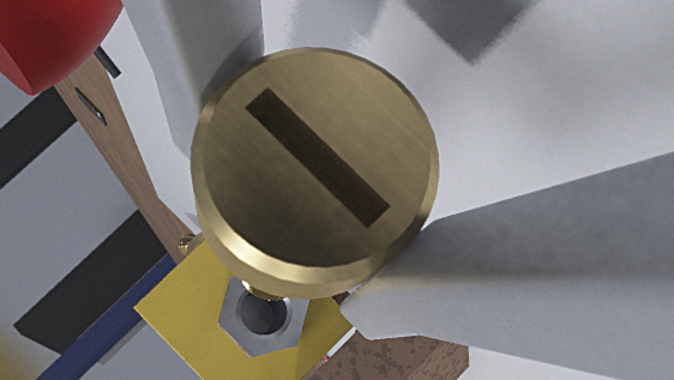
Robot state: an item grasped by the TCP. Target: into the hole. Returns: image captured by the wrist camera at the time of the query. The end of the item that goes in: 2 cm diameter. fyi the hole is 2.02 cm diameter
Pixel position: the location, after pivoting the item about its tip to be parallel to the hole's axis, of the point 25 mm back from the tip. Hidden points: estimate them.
(285, 254)

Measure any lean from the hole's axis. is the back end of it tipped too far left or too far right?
left

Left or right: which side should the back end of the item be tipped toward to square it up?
Right

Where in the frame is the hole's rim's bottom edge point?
(264, 335)

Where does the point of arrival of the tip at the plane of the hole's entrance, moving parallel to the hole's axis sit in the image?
(244, 292)

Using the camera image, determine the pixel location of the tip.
(272, 267)

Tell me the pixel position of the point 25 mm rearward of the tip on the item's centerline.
(280, 247)

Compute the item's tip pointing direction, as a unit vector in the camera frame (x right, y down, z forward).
[0.00, 0.19, 0.98]

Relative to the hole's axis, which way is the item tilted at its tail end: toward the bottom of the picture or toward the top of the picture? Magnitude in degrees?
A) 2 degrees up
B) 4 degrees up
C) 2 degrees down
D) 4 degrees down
B

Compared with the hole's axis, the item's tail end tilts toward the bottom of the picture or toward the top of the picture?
Up

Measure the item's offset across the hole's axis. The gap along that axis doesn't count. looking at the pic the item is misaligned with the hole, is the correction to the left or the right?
to the right

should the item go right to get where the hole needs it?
yes

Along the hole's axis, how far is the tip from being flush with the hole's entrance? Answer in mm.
Hard to tell from nearly end-on: roughly 79 to 107 mm. A look from the side would settle it.

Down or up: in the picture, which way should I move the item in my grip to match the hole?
down

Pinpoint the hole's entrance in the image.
(264, 311)
